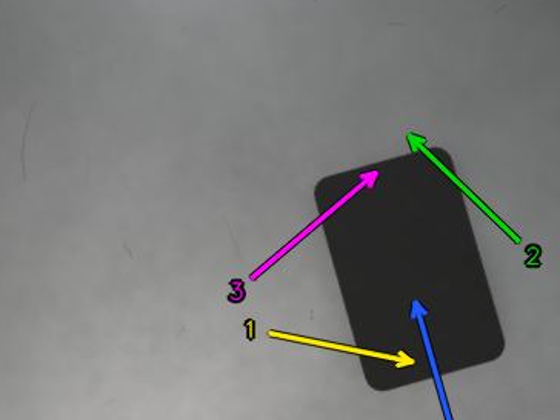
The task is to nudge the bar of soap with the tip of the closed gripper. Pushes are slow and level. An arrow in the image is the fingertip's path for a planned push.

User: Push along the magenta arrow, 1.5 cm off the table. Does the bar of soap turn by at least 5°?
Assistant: Yes.
